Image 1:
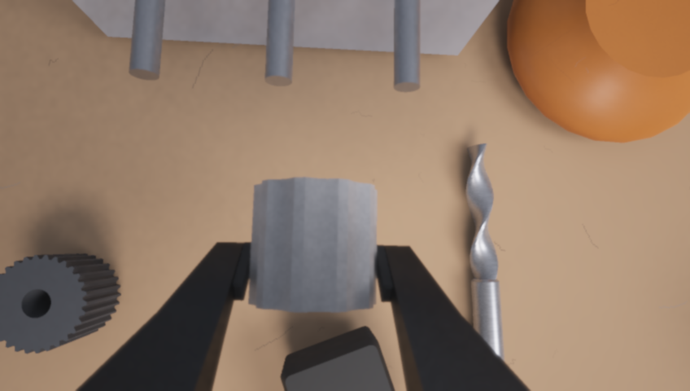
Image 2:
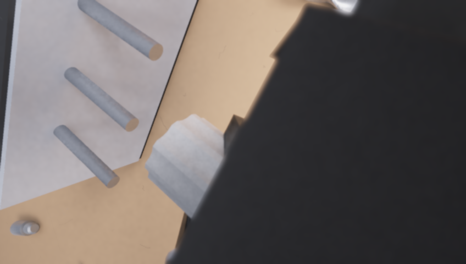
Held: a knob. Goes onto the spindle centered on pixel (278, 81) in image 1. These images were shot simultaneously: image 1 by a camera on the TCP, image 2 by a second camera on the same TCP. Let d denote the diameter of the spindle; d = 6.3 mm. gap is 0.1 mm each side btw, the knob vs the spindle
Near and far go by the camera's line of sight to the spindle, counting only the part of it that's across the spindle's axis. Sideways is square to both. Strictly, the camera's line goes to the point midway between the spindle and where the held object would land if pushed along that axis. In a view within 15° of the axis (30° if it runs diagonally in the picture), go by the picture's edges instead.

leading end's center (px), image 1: (316, 188)
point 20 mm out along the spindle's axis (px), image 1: (275, 165)
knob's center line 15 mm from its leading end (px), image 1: (314, 259)
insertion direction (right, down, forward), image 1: [0.02, -0.99, 0.12]
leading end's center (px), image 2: (177, 147)
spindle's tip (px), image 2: (132, 125)
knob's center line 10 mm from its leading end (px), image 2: (199, 166)
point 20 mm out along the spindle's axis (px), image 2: (168, 155)
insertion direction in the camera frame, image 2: [-0.77, -0.56, 0.31]
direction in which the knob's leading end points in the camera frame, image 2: [-0.76, -0.56, 0.33]
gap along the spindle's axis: 25.8 mm
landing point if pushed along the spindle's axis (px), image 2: (126, 105)
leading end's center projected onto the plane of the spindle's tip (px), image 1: (319, 72)
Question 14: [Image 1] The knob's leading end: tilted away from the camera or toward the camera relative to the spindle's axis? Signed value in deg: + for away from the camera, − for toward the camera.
1.1
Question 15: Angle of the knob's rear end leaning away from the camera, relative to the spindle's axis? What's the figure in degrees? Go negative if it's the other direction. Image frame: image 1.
-1.1
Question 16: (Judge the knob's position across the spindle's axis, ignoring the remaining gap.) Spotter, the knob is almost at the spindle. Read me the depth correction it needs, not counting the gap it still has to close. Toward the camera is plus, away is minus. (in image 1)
-6.4 mm
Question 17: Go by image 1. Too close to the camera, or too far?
Too close.
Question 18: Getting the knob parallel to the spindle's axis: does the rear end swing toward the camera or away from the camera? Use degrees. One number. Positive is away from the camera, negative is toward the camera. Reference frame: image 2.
0.9
